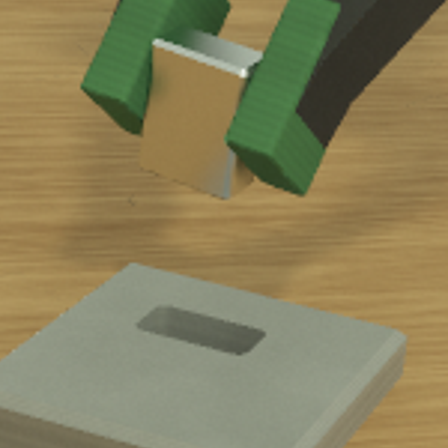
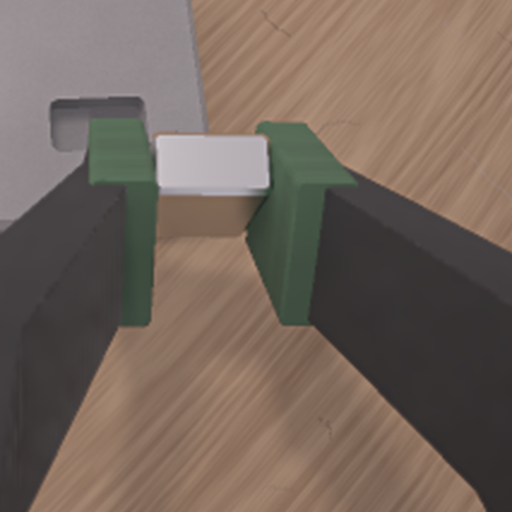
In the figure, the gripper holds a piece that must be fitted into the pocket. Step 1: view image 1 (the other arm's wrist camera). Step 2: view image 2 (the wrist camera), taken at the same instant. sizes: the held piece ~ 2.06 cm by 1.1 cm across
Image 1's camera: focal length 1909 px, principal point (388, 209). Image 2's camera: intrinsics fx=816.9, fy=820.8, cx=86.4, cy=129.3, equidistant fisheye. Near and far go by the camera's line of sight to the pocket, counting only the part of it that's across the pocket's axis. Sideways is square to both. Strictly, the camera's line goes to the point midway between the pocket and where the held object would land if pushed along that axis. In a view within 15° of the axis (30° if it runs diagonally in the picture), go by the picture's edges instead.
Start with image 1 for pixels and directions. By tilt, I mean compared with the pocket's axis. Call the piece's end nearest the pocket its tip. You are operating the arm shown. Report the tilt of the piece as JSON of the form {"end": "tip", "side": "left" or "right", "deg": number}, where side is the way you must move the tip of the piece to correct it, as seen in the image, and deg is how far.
{"end": "tip", "side": "right", "deg": 2}
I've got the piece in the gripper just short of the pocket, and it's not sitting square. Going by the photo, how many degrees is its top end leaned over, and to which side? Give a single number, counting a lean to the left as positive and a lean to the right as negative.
-2°
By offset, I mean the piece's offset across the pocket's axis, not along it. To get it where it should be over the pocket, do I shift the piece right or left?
right
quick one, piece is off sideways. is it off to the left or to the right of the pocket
to the left
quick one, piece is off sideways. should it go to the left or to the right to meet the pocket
to the right
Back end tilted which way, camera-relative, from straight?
Toward the camera.
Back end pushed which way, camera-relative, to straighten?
Away from the camera.
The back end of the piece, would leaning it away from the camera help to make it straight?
Yes
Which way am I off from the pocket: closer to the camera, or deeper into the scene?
Deeper into the scene.
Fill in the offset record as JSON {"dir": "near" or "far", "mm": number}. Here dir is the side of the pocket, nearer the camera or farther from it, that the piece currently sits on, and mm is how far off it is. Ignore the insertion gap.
{"dir": "far", "mm": 28}
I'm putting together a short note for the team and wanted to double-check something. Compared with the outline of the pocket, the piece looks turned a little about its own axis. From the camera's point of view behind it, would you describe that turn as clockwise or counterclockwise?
Clockwise
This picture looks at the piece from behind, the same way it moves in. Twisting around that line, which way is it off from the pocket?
Clockwise.
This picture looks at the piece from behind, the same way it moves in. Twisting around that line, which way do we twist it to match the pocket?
Counterclockwise.
